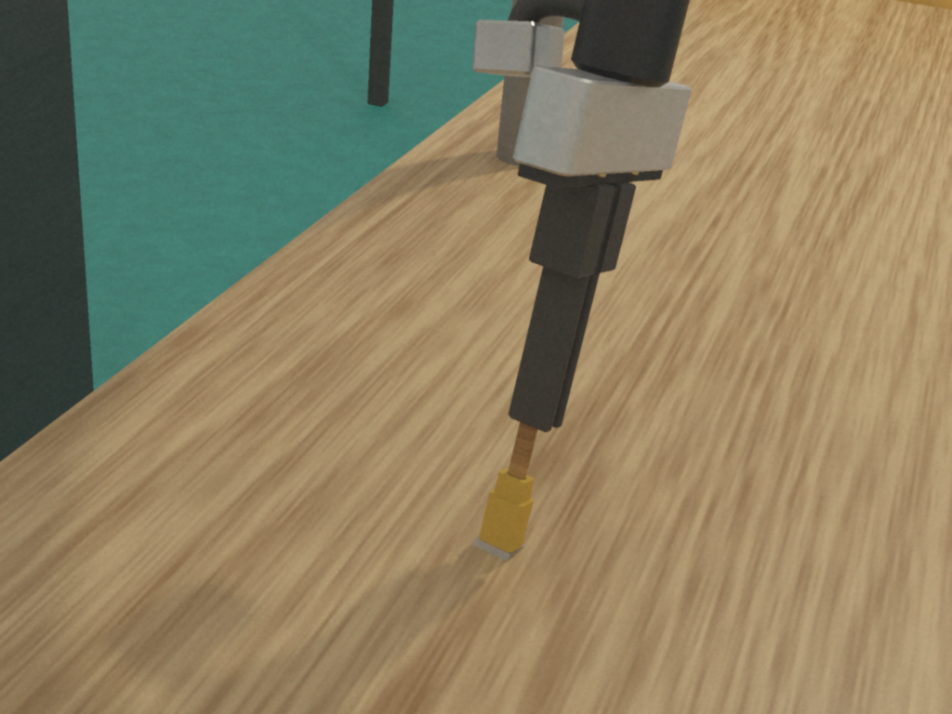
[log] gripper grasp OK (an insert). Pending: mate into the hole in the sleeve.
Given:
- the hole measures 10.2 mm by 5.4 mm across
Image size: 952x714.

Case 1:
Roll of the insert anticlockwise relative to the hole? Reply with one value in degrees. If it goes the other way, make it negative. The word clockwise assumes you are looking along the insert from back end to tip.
0
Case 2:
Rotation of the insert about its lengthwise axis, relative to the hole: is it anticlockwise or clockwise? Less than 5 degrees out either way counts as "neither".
neither
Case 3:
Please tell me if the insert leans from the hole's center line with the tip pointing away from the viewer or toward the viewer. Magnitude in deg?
0 degrees
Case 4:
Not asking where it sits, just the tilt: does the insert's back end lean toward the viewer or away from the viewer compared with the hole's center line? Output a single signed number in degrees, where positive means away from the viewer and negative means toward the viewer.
0
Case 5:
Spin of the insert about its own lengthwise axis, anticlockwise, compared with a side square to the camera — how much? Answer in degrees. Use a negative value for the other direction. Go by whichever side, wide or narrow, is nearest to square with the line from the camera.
-25
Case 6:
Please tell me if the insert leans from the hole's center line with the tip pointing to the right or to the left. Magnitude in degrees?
0 degrees
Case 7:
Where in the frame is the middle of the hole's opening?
(516, 475)
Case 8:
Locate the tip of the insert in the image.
(516, 474)
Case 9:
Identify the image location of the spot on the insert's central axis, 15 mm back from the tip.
(523, 446)
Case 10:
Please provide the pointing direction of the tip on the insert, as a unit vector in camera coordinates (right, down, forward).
[-0.21, 0.93, 0.29]
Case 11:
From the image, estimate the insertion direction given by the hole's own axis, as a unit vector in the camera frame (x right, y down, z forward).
[-0.21, 0.93, 0.29]
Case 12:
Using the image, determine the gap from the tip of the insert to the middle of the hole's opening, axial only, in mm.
0.2
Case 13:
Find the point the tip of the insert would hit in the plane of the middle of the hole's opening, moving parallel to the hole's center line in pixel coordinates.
(516, 475)
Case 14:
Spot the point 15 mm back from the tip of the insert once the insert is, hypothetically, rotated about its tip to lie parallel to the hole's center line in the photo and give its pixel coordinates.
(523, 446)
